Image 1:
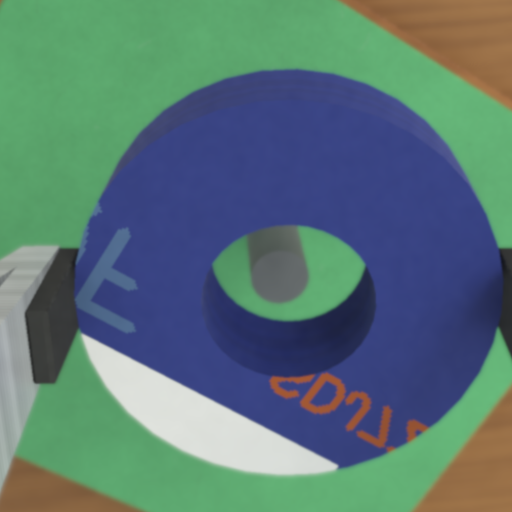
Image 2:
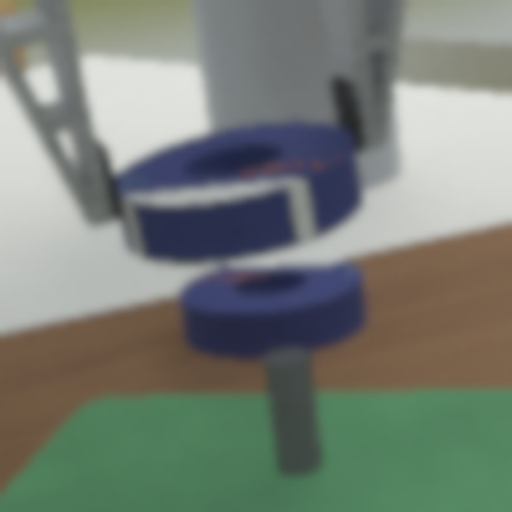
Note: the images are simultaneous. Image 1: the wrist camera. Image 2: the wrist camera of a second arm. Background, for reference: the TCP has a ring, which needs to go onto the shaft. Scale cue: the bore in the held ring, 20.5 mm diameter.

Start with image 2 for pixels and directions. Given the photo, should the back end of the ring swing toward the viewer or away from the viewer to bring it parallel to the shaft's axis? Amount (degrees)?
Away, 4°
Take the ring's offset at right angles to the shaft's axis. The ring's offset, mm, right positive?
-5.3 mm
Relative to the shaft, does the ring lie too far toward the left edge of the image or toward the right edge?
It lies too far toward the left edge.
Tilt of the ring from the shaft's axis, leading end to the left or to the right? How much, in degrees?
Right, 4°
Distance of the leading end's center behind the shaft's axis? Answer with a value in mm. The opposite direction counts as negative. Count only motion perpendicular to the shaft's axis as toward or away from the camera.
15.5
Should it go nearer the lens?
Yes
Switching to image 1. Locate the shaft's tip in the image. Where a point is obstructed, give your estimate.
(280, 277)
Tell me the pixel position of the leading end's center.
(288, 253)
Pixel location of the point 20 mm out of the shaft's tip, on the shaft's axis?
(290, 340)
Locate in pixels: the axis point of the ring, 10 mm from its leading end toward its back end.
(288, 291)
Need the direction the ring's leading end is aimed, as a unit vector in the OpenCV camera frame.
[0.00, -0.36, 0.93]
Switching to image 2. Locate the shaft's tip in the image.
(287, 356)
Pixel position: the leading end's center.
(244, 219)
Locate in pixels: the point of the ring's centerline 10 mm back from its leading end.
(235, 173)
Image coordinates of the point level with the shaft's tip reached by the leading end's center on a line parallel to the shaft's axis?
(258, 335)
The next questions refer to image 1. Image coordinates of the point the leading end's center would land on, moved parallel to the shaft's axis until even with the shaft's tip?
(274, 185)
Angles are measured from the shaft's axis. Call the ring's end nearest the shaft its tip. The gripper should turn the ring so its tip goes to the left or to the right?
So the tip goes to the left.
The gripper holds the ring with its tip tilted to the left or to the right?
The tip is tilted to the right.
